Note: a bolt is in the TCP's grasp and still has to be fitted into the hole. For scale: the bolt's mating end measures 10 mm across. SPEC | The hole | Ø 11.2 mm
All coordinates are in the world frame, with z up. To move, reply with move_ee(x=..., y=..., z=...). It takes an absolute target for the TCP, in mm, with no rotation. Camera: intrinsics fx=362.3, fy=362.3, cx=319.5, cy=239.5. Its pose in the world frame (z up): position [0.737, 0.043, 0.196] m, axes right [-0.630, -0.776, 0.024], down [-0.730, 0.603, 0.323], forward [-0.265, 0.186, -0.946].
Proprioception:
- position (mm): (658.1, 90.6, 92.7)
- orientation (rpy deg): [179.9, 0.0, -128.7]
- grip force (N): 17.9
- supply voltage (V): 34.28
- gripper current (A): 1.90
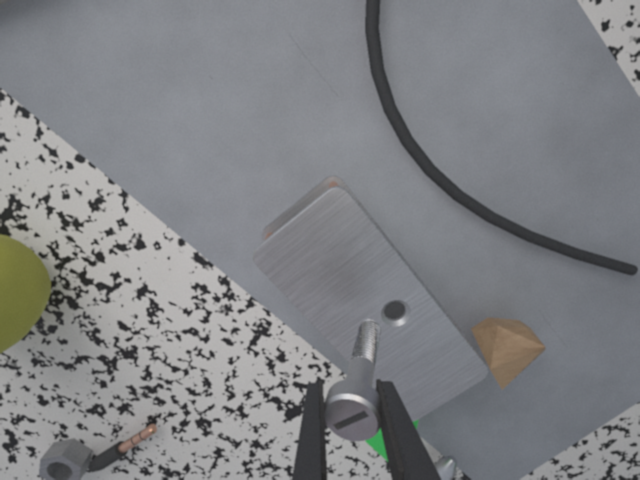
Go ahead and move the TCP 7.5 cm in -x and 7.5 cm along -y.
move_ee(x=583.1, y=15.6, z=92.7)
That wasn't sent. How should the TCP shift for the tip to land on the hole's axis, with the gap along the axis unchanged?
move_ee(x=645.0, y=80.3, z=92.7)
